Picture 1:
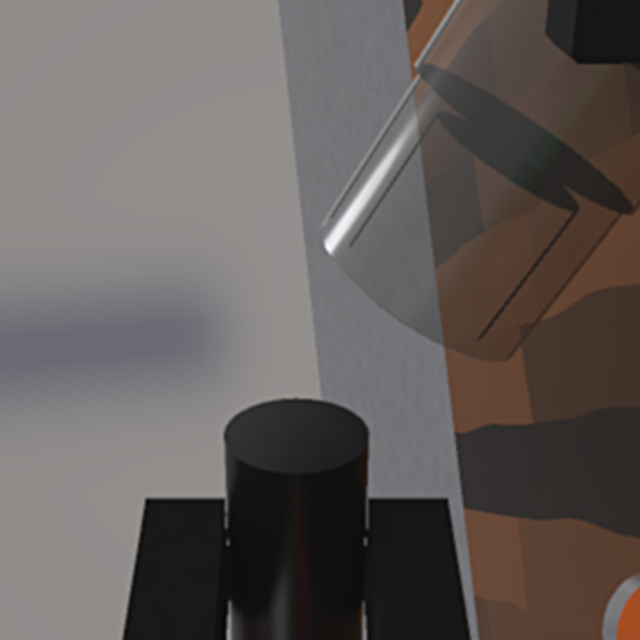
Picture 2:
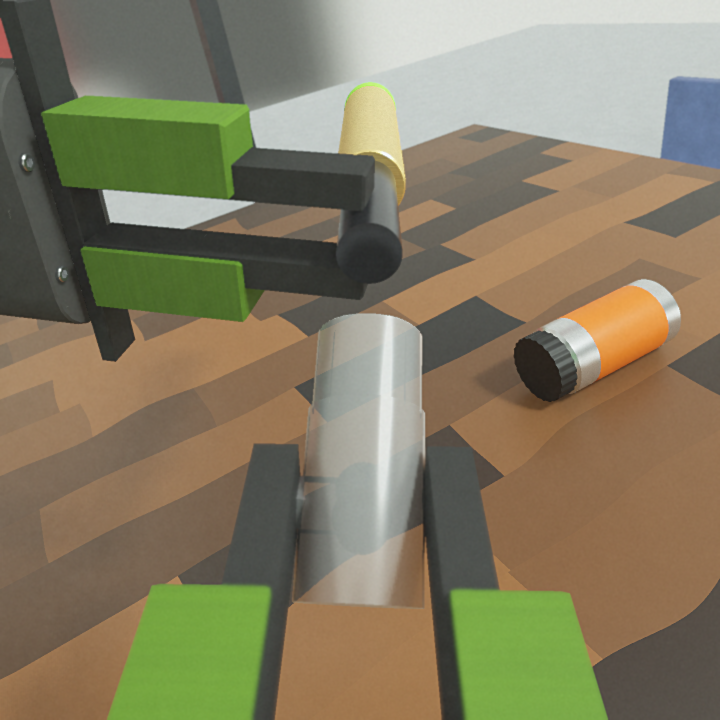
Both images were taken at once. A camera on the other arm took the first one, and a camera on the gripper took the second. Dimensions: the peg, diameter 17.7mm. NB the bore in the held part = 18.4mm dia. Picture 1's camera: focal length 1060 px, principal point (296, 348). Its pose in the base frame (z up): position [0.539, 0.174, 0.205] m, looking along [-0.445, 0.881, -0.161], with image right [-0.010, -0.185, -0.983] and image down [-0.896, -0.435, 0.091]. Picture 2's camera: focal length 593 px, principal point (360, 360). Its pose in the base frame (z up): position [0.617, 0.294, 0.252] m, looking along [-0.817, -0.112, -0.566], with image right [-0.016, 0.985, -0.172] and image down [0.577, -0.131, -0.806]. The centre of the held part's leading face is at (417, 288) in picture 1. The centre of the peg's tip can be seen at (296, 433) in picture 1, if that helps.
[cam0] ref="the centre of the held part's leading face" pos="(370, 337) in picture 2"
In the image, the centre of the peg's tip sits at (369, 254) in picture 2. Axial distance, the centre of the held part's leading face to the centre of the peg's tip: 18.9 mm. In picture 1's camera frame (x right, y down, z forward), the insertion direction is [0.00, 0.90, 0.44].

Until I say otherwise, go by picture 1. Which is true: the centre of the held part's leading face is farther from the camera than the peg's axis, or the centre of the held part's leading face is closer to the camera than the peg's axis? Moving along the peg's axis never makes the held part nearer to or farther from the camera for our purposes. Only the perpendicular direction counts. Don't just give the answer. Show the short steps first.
Picture 1: leading end at (417, 288), peg at (296, 433)
Picture 2: leading end at (370, 337), peg at (369, 254)
Let g be the gap along the axis, d the offset away from picture 1's camera, and s the offset to the right in picture 1
s ≈ 13.7 mm
In picture 1 it looks 16.4 mm out along the axis: 0.86 g + 0.51 d - 0.03 s = 16.4
In picture 2 it looks 0.3 mm across the axis (right is positive): 1.0 d - 0.08 s = 0.3
Solving: g = 18.7 mm, d = 1.4 mm
Final answer: Farther
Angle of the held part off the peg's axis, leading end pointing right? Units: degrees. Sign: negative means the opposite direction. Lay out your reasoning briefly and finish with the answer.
Leading end at (417, 288)
20 mm back along its center line: (522, 140)
If it were straight, that would be at (427, 112)
The difference has a component of 97.4 px right
At about 9.55 px/mm, that's 97.4 / 9.55 = 10.2 mm
Its back end leans asin(10.2 / 20) = 31° that way, so its leading end points left
Final answer: -31
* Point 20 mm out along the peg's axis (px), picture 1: (296, 280)
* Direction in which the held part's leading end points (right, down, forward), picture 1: [-0.51, 0.76, 0.41]
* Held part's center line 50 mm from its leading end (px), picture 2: (360, 542)
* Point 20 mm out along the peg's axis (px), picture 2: (369, 291)
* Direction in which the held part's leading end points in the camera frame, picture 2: [0.05, -0.92, 0.40]
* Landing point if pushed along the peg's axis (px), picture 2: (370, 299)
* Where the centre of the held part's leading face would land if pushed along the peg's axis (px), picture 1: (410, 431)
